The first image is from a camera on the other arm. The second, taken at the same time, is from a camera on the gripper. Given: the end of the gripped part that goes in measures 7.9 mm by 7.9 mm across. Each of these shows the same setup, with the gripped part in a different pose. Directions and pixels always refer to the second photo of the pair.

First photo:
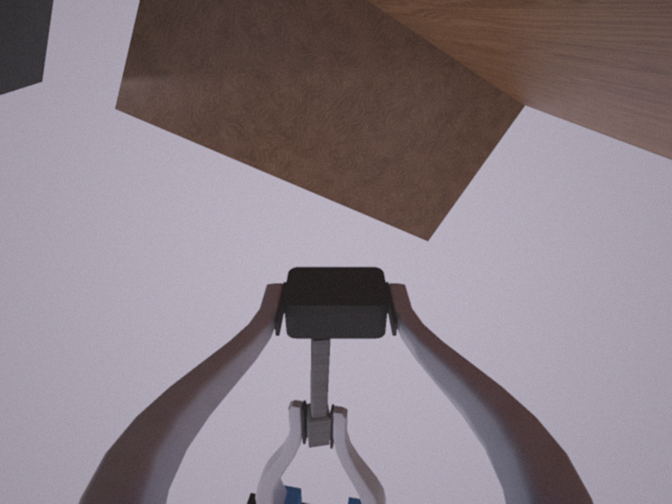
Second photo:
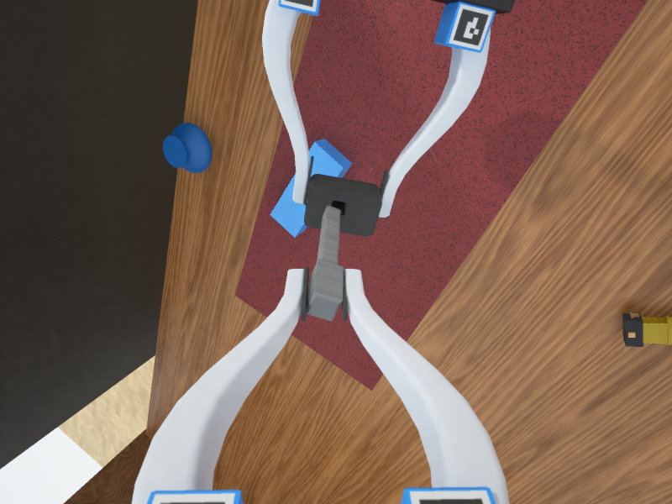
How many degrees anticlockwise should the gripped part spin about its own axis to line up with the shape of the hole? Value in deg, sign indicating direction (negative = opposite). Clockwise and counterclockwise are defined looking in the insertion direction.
10
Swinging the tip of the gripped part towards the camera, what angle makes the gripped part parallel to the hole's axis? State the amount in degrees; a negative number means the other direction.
2
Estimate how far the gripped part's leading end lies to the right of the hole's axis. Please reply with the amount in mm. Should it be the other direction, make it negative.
-3.9
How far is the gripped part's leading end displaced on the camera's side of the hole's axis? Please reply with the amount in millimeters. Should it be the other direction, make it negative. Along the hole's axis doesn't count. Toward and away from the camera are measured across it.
0.8
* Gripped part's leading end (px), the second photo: (331,213)
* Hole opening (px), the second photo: (338,208)
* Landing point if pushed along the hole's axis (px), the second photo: (331,207)
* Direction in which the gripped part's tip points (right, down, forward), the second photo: [0.03, -0.55, 0.83]

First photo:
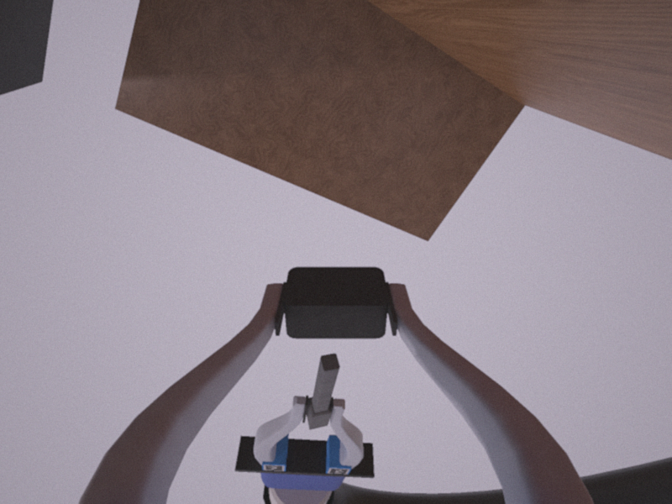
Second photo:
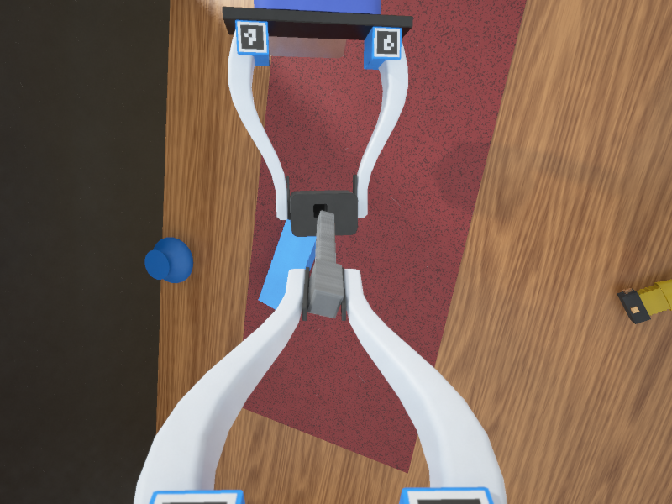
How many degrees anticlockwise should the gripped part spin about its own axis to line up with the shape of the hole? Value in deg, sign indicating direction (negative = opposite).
16
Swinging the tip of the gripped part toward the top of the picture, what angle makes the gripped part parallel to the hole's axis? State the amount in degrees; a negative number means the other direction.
-15
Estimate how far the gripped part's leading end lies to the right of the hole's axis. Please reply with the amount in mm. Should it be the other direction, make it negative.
0.0
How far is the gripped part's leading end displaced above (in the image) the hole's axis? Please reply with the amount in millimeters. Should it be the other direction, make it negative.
0.0
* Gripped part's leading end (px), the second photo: (325,218)
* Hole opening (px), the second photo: (320,211)
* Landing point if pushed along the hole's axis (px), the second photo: (320,211)
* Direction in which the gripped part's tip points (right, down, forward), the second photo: [-0.02, -0.50, 0.86]
